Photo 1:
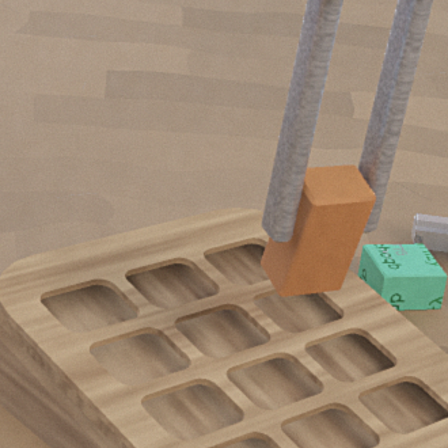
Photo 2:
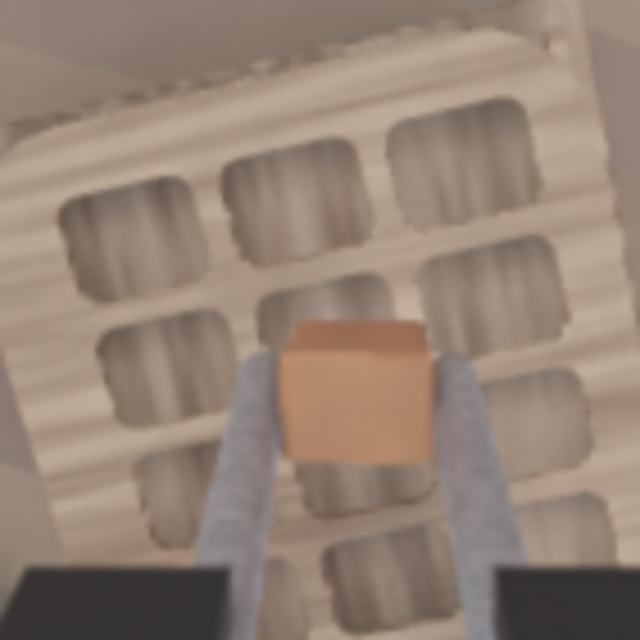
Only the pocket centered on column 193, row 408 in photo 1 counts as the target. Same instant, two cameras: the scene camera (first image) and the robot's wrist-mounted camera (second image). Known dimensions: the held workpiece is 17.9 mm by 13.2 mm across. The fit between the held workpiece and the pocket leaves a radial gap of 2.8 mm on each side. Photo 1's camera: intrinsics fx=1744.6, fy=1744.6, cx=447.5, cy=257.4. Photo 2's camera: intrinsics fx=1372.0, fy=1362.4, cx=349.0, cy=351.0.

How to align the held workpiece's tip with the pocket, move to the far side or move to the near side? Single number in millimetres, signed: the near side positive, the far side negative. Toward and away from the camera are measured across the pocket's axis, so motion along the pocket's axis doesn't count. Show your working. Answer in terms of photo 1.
Photo 1: tip at (299, 277), pocket at (193, 408)
Photo 2: tip at (359, 366), pocket at (492, 299)
Let g be the gap along the axis, d the offset away from photo 1's camera, and s the offset to the right in photo 1
s ≈ 16.6 mm
In photo 1 it looks 38.0 mm out along the axis: 0.78 g + 0.62 d - 0.01 s = 38.0
In photo 2 it looks -20.0 mm across the axis (right is positive): -0.77 d - 0.64 s = -20.0
Solving: g = 39.3 mm, d = 12.2 mm
Final answer: 12.2
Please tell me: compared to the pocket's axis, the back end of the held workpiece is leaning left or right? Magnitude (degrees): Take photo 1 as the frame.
Right, 3°
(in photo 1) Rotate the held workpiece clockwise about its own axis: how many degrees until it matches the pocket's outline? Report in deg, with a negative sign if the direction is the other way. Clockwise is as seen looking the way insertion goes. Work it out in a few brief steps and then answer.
Across its tip, its midline runs from (271, 281) to (327, 274)
Matched to the pocket, that would run from (275, 286) to (324, 269)
So it's rolled about 14° clockwise
Final answer: -14
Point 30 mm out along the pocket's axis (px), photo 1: (218, 315)
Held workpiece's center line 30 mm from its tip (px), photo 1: (333, 187)
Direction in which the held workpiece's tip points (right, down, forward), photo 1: [-0.32, 0.73, 0.61]
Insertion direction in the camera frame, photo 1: [-0.29, 0.80, 0.52]
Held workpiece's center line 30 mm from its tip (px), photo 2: (356, 406)
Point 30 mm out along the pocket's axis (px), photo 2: (504, 346)
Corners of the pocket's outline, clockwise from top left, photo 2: (411, 261), (551, 229), (573, 337), (435, 367)
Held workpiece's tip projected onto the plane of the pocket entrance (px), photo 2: (368, 302)
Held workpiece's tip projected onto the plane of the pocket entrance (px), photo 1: (263, 397)
